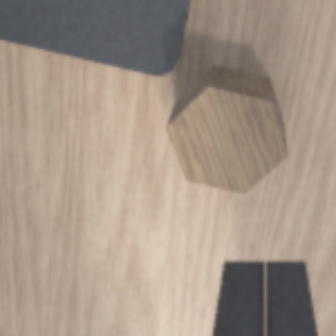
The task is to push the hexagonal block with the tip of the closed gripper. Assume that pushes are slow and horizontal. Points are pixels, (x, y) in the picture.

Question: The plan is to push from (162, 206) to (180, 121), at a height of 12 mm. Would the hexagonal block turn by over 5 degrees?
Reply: Yes.
